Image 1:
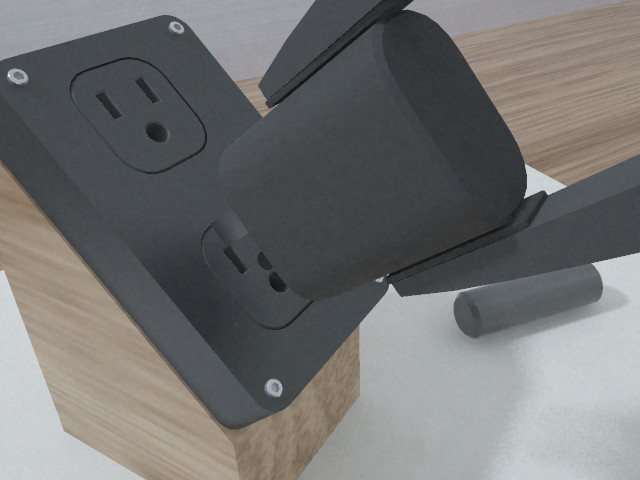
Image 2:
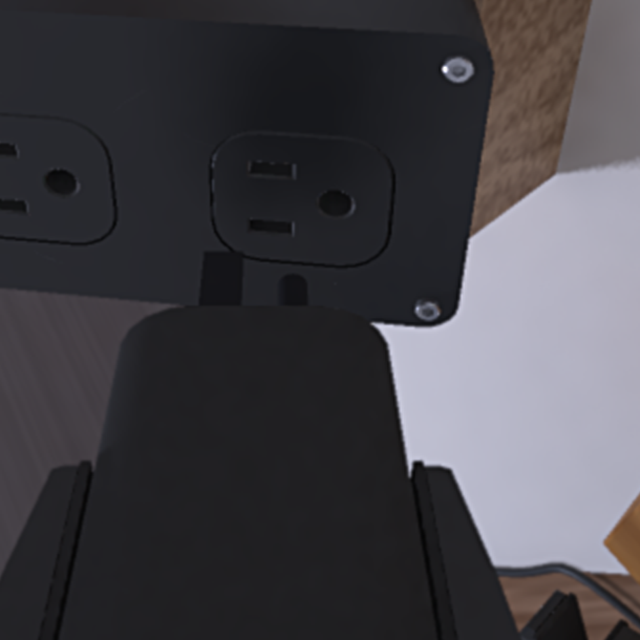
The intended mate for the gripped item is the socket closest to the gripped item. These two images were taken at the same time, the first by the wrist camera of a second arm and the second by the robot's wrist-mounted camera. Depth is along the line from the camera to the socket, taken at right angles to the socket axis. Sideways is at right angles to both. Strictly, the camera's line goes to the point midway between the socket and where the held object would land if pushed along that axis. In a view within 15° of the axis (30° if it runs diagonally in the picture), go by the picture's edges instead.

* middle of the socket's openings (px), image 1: (264, 263)
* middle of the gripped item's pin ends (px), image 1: (250, 240)
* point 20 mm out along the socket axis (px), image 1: (309, 227)
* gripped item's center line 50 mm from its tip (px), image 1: (411, 141)
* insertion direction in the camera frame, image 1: [-0.57, 0.43, 0.70]
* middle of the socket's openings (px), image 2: (300, 202)
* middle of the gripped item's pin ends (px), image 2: (256, 282)
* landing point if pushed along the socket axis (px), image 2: (264, 234)
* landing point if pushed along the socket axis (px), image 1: (229, 258)
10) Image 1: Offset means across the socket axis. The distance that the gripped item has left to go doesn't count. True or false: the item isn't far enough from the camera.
True
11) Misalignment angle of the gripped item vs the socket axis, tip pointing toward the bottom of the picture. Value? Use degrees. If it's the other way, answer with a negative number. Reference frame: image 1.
-6
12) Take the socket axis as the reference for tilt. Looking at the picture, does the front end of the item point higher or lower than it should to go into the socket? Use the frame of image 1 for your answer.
higher
